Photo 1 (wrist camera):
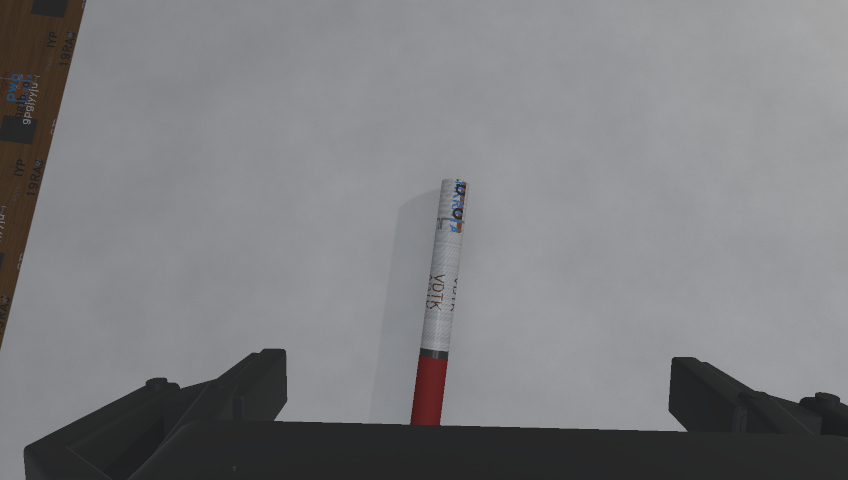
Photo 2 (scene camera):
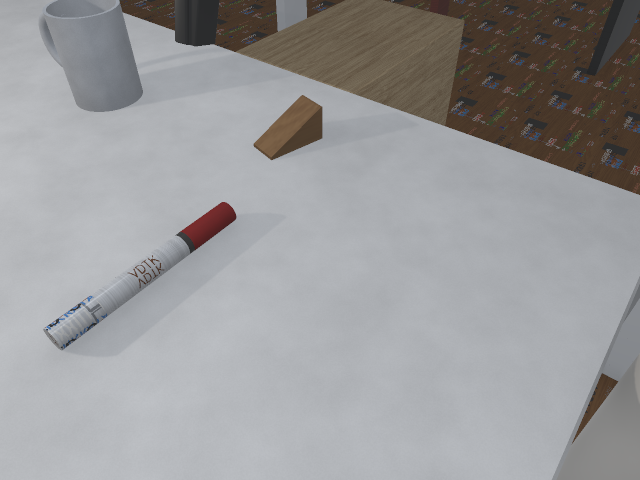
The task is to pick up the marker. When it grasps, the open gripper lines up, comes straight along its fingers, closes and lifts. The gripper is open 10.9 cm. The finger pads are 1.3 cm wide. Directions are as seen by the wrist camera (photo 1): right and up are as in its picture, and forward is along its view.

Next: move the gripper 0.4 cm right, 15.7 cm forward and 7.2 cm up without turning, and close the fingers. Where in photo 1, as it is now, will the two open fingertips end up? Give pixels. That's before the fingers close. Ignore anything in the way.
[361, 182] and [550, 184]

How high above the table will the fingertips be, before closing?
0.9 cm

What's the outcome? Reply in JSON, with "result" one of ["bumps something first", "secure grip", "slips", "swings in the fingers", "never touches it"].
{"result": "secure grip"}
